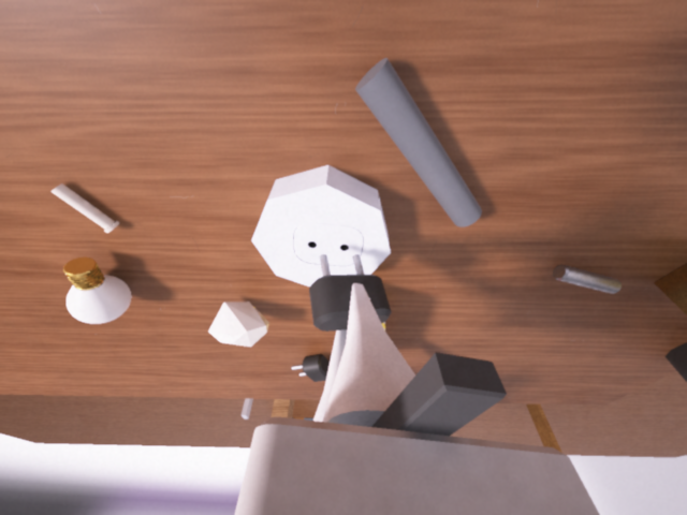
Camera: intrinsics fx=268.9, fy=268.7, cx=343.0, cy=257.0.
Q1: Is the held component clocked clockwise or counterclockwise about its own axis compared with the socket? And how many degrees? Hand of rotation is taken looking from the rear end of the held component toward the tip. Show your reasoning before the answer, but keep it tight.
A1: Across its tip, its midline runs from (319, 255) to (359, 255)
Matched to the socket, that would run from (319, 257) to (360, 253)
So it's rolled about 9° clockwise
=> 9° clockwise
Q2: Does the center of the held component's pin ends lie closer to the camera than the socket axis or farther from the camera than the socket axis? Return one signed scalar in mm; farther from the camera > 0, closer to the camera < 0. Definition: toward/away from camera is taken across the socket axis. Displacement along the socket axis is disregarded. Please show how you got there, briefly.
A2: Tip at (339, 255), socket at (328, 246)
Gap along the axis ≈ 10.9 mm
Pushed straight in, it lands at (340, 242)
Its miss has a component of 4.3 px closer to the camera
Scale that way ≈ 1.27 px/mm
Offset = 4.3 / 1.27 = 3.4 mm
=> -3.4
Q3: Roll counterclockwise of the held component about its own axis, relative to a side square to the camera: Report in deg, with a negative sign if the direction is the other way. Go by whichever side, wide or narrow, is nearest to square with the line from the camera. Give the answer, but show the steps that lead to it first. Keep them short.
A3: Across its tip, its midline runs from (319, 255) to (359, 255)
Square to the camera, that would run from (319, 260) to (360, 251)
So it's rolled about 21° clockwise
=> -21
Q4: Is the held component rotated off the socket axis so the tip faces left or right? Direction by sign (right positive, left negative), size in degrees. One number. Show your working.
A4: Tip at (339, 255)
20 mm back along its center line: (346, 287)
If it were straight, that would be at (338, 283)
The difference has a component of 8.5 px right
At about 1.97 px/mm, that's 8.5 / 1.97 = 4.3 mm
Its rear end leans asin(4.3 / 20) = 12° that way, so its tip points left
=> -12
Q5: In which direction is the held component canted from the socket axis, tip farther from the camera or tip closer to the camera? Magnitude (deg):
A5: 12° closer
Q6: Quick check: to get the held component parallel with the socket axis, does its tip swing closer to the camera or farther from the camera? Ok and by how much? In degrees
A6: 12° farther
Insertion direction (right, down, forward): [0.02, -0.70, 0.71]
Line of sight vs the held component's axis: 57°
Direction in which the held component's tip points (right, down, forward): [-0.18, -0.83, 0.53]
